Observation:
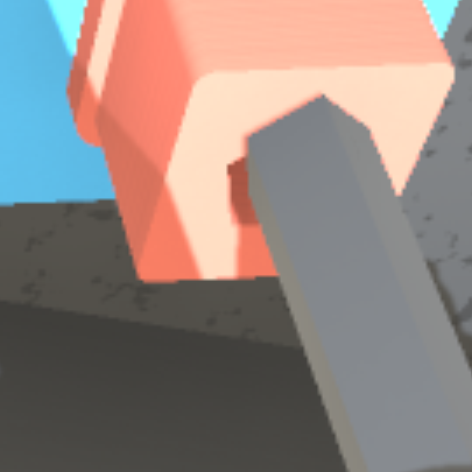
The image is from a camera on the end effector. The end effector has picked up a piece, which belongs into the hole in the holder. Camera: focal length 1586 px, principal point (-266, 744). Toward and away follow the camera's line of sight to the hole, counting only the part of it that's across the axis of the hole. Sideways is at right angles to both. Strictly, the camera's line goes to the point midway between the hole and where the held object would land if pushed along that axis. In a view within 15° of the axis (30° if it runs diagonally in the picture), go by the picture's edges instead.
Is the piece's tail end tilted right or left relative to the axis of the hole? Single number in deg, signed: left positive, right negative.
-0.5

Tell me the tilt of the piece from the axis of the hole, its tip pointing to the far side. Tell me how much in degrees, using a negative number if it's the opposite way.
-3.0

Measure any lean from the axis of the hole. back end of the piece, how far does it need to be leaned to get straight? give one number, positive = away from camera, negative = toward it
-3.0°

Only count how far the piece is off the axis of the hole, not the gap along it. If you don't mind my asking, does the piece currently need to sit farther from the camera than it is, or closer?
farther

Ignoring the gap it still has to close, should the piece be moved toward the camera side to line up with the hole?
No

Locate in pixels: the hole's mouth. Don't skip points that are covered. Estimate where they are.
(286, 179)

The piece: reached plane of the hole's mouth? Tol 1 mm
Yes

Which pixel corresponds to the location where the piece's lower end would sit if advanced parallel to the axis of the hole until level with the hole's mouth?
(299, 145)

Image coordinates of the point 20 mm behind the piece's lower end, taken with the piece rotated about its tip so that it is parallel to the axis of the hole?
(360, 307)
